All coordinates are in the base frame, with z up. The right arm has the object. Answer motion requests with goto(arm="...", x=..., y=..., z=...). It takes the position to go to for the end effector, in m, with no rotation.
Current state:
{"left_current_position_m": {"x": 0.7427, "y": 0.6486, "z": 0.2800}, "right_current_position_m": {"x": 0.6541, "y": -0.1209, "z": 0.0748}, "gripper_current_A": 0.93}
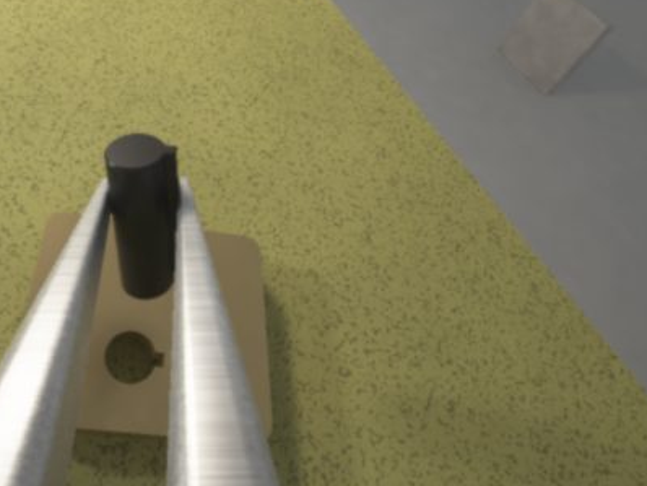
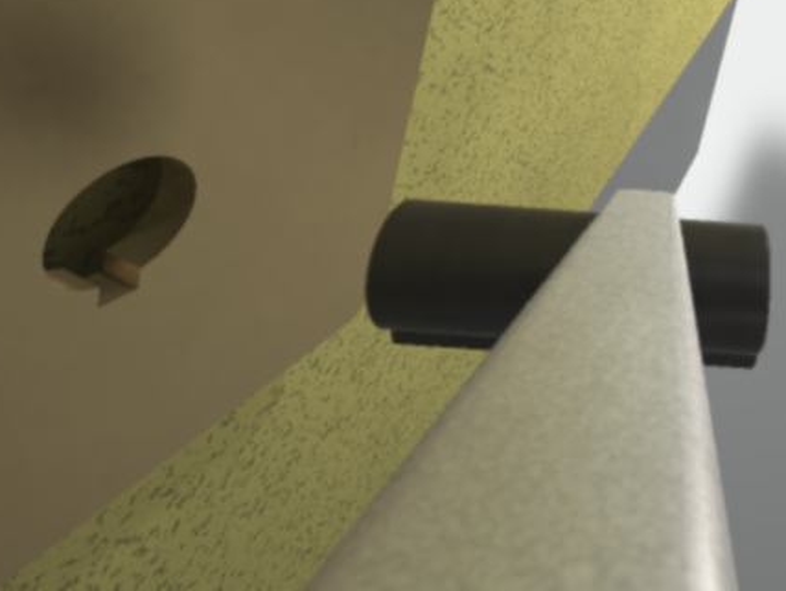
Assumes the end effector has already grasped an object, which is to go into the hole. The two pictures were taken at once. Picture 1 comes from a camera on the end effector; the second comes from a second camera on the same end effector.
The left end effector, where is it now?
{"x": 0.7427, "y": 0.6486, "z": 0.2800}

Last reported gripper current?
0.93 A
